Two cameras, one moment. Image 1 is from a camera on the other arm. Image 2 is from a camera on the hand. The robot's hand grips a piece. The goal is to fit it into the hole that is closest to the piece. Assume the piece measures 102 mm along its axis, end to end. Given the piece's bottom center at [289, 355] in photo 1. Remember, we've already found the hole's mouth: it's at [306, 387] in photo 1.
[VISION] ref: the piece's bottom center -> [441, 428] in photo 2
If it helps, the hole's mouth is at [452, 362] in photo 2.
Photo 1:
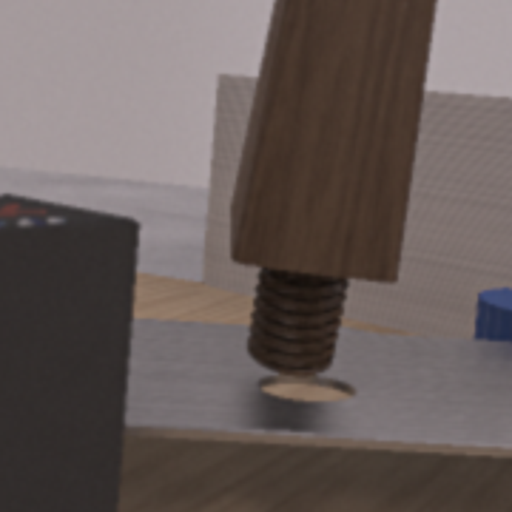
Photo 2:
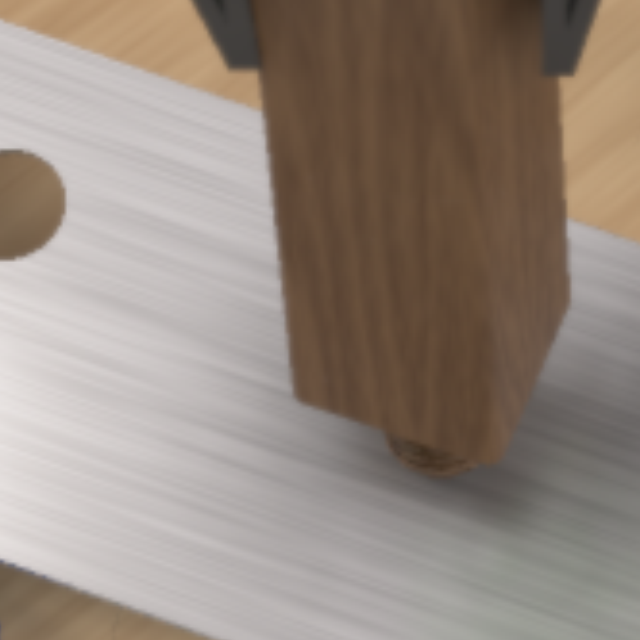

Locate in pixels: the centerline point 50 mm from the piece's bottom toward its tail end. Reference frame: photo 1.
[338, 82]
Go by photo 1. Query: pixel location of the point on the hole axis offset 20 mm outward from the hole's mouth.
[316, 268]
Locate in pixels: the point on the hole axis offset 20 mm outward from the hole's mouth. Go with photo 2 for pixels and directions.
[442, 319]
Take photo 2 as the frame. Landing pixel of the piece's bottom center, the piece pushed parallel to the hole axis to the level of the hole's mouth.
[442, 433]
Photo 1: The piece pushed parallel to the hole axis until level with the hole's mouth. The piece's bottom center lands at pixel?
[288, 371]
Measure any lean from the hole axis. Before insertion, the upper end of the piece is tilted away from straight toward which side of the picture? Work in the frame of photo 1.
Right
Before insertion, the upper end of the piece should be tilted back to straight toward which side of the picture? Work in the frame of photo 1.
Left
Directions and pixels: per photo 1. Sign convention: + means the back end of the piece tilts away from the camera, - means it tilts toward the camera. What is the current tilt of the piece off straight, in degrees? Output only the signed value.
-14
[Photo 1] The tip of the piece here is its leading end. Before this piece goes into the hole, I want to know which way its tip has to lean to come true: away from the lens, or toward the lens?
Toward the lens
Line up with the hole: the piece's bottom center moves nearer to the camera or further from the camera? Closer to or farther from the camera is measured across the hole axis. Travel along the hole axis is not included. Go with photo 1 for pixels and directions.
Nearer
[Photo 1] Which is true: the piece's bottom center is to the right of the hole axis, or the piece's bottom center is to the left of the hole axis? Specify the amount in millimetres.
Left, 3 mm
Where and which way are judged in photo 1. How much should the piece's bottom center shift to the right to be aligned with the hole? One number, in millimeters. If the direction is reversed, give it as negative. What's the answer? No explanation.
3
